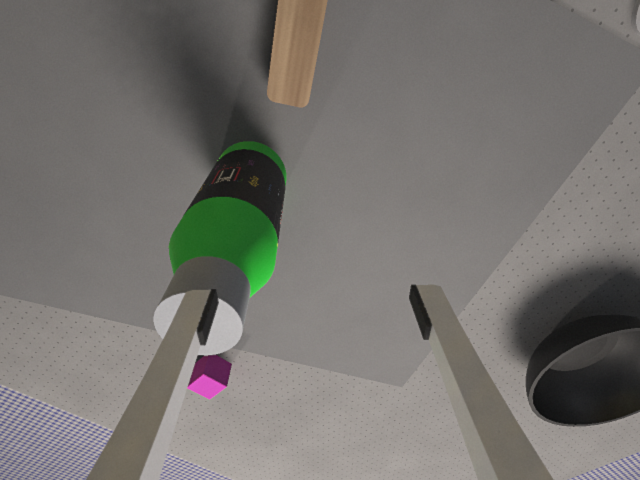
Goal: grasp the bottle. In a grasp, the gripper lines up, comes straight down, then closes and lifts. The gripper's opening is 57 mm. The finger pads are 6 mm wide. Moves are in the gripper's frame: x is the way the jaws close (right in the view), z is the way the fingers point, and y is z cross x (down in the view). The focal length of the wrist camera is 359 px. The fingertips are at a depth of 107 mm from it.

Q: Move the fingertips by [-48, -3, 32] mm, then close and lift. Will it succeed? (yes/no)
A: no

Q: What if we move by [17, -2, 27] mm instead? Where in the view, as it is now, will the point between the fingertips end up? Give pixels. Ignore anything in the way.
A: [361, 238]

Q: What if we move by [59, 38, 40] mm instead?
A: [444, 297]

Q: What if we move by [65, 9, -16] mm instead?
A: [552, 351]

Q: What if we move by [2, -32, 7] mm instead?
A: [319, 184]
